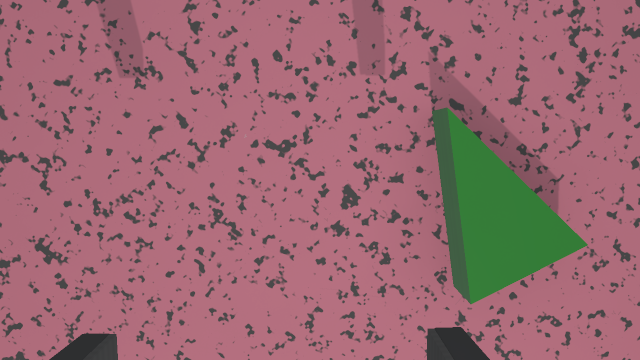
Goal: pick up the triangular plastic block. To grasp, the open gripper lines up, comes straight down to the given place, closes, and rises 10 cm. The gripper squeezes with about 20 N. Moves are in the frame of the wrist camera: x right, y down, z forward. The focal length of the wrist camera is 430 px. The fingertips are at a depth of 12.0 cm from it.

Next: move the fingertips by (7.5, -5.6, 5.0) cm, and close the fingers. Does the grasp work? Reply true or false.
false

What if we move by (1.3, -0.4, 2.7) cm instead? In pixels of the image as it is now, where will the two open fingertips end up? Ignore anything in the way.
(193, 309) and (445, 304)

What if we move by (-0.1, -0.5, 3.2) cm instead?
(158, 303) and (401, 299)

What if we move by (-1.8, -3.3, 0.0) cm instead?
(52, 235) and (361, 231)

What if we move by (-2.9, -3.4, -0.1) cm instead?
(12, 231) and (324, 227)

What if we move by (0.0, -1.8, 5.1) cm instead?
(178, 256) and (395, 253)

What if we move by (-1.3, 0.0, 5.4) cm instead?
(149, 298) and (361, 295)

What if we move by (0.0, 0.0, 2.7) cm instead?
(155, 321) and (407, 317)
